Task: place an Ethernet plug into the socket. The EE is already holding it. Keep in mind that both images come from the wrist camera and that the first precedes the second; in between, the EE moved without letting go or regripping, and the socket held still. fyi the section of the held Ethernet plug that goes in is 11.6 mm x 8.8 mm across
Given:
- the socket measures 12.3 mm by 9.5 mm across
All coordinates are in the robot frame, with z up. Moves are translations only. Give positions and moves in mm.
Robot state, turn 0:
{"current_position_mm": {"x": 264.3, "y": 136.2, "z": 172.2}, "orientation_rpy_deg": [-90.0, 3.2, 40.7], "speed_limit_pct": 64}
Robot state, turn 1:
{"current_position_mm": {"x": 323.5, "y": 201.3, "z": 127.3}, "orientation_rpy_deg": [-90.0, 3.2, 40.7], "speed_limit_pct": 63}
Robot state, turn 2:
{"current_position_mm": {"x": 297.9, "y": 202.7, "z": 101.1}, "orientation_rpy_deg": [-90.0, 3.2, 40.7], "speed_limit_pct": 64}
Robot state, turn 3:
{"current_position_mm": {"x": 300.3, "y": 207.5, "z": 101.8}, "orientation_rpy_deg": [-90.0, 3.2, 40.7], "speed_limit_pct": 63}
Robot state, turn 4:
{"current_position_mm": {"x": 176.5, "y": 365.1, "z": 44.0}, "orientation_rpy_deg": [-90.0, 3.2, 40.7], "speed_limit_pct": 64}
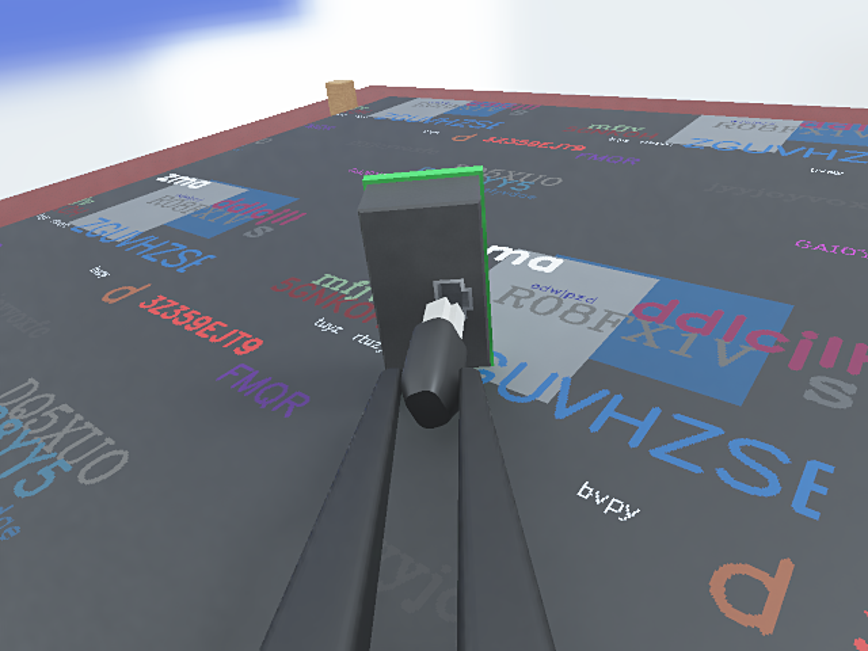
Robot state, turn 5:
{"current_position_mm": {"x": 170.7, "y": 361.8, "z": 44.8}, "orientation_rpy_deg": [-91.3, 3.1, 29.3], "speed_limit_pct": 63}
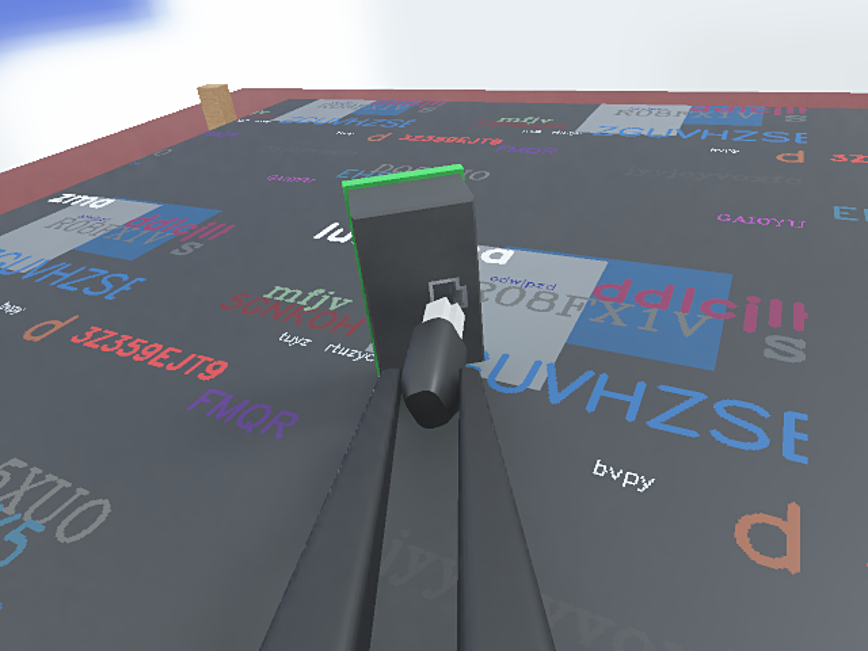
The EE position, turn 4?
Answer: {"x": 176.5, "y": 365.1, "z": 44.0}
